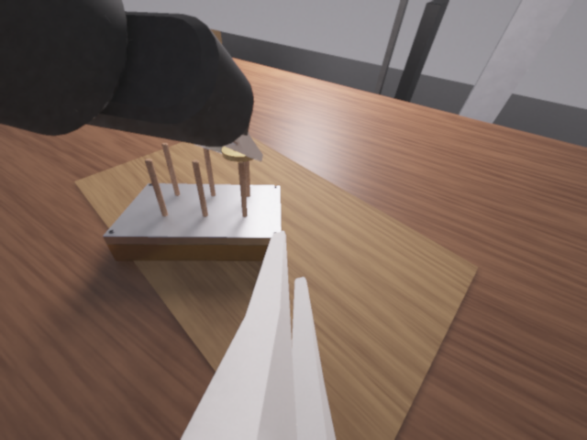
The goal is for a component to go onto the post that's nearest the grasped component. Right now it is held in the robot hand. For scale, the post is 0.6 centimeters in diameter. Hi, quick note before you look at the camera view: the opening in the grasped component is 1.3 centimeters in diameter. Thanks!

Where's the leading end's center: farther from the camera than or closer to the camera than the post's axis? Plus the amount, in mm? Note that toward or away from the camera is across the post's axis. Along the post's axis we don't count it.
Hard to tell from this view: somewhere between 2.0 mm closer and 8.0 mm farther. I'd look again from closer, or from another side.

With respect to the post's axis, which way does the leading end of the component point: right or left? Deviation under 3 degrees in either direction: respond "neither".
neither

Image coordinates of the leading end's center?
(240, 155)

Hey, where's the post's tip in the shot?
(240, 162)

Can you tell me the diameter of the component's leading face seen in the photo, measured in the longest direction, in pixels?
36 px

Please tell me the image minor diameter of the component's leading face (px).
14 px

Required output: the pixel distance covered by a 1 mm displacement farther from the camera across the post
0.4

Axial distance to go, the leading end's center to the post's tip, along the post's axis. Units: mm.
6.7 mm

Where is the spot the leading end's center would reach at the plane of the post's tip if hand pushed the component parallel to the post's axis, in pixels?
(240, 162)
